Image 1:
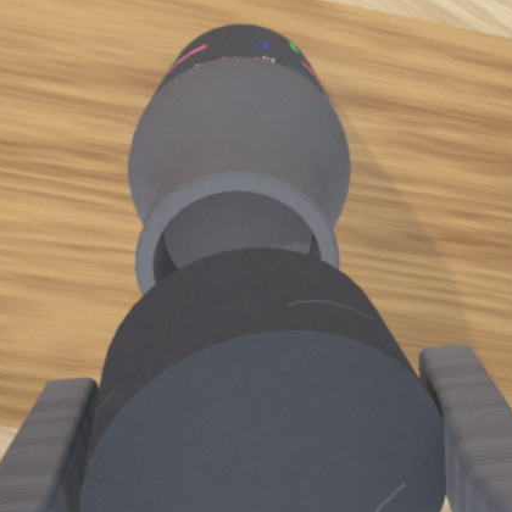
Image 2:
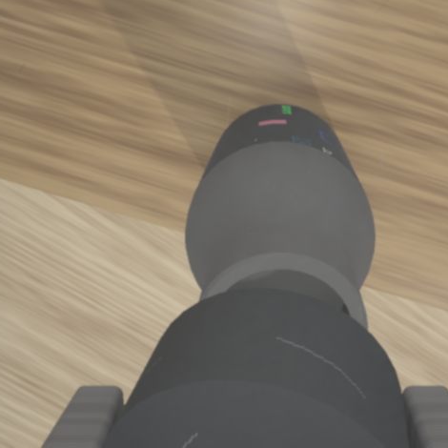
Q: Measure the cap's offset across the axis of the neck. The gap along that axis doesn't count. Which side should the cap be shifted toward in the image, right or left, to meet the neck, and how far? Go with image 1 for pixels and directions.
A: Left, 2.4 mm
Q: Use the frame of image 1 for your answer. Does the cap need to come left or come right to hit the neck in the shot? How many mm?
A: Left, 2.4 mm
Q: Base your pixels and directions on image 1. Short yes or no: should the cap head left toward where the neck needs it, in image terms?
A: Yes
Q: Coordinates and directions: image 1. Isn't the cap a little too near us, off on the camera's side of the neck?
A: No
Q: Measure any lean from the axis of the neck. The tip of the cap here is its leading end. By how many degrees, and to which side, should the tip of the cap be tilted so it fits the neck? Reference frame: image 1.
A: 7° to the right
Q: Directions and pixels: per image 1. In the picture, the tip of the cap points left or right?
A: left
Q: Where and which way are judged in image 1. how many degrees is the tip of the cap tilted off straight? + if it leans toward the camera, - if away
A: -3°
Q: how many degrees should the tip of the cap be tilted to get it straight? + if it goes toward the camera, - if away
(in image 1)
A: +3°
